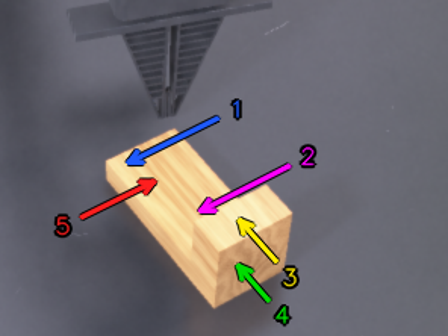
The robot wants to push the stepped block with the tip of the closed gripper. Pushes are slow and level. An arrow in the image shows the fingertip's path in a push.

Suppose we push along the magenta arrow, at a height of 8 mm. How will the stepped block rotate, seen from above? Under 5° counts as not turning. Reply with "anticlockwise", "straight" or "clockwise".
anticlockwise
